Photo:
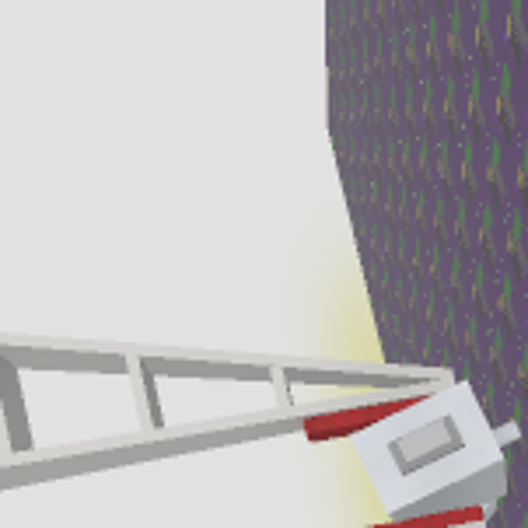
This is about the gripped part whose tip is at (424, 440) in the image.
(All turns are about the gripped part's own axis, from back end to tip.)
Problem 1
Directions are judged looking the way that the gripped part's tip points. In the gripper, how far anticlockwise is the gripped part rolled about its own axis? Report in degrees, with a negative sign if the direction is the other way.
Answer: -14

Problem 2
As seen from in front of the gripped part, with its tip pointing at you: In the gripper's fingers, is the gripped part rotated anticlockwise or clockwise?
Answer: anticlockwise

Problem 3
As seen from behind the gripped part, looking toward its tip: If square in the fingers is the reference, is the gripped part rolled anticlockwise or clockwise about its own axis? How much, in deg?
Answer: clockwise, 14°
